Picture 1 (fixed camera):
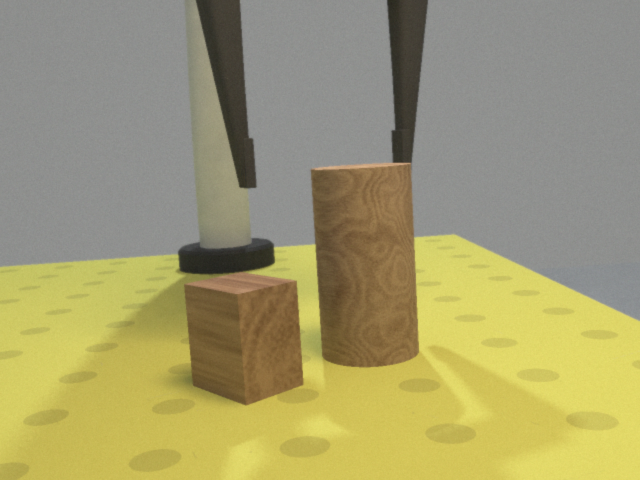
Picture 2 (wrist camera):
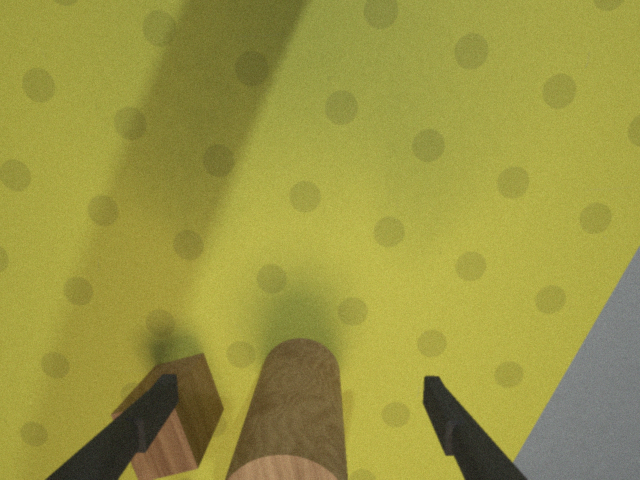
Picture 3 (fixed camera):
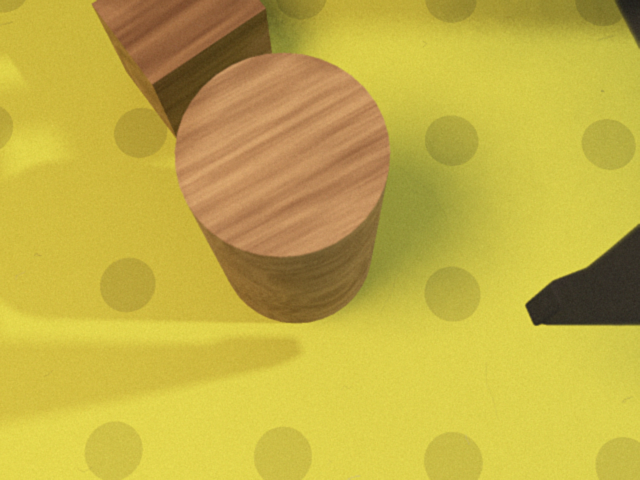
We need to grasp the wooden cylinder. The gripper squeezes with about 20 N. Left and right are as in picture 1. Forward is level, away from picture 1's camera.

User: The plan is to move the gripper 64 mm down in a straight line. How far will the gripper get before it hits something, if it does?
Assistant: All the way
